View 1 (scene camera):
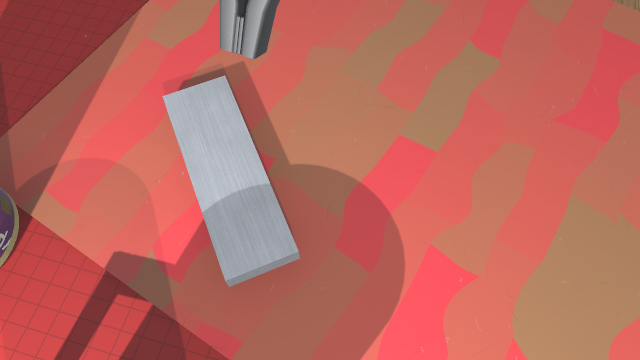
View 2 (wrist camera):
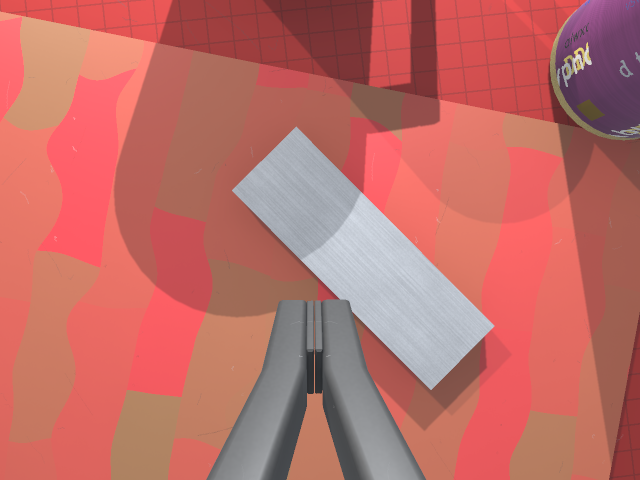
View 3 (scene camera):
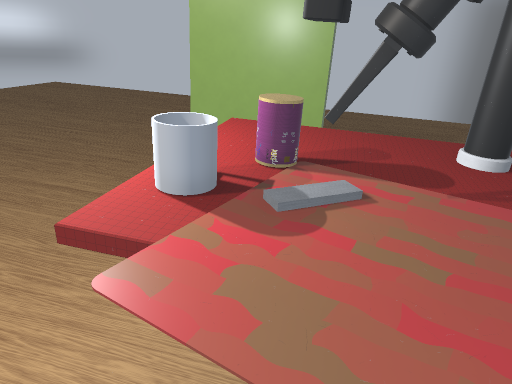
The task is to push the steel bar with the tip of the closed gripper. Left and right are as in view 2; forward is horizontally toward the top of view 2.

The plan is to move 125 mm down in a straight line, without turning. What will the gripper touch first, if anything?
The steel bar
